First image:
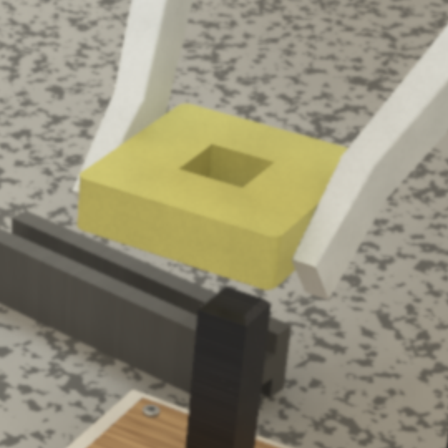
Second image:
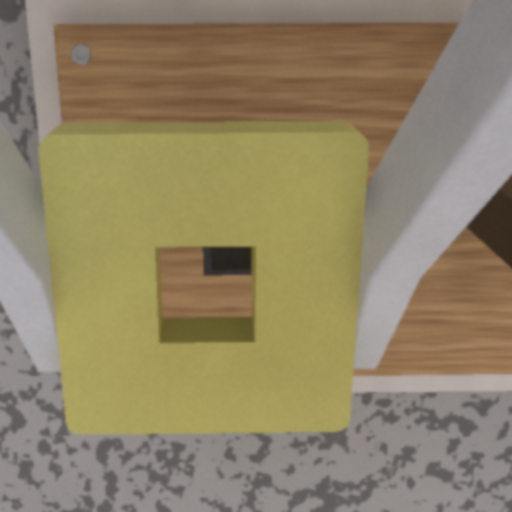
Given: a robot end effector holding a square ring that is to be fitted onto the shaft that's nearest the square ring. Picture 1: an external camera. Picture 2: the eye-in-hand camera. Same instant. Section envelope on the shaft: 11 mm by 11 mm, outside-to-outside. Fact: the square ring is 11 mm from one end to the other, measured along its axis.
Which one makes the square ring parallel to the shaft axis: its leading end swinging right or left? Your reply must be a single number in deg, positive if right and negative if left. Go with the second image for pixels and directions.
0
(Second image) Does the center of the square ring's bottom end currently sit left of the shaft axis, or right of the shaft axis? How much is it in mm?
left, 4.8 mm
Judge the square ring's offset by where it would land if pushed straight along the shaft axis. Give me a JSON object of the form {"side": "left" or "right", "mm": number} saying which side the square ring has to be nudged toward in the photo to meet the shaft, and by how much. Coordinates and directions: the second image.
{"side": "right", "mm": 4.8}
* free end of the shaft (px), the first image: [235, 300]
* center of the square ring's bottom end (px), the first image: [221, 217]
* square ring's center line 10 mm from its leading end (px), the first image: [226, 171]
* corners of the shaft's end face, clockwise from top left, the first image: [207, 302], [226, 286], [263, 298], [244, 315]
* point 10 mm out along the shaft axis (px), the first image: [239, 257]
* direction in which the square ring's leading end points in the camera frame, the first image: [-0.02, 0.86, 0.51]
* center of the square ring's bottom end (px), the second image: [206, 273]
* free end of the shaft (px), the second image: [235, 245]
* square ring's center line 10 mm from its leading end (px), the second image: [206, 292]
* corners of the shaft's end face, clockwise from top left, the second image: [210, 221], [259, 220], [259, 269], [210, 270]
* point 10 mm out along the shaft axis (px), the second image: [236, 261]
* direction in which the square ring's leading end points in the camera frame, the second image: [-0.02, -0.48, 0.88]
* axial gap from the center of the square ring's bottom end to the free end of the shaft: 17.4 mm
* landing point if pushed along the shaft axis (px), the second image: [206, 244]
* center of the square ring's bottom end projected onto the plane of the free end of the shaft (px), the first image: [214, 292]
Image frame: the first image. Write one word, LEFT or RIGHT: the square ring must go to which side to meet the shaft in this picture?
RIGHT
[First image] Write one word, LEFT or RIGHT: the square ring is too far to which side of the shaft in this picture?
LEFT
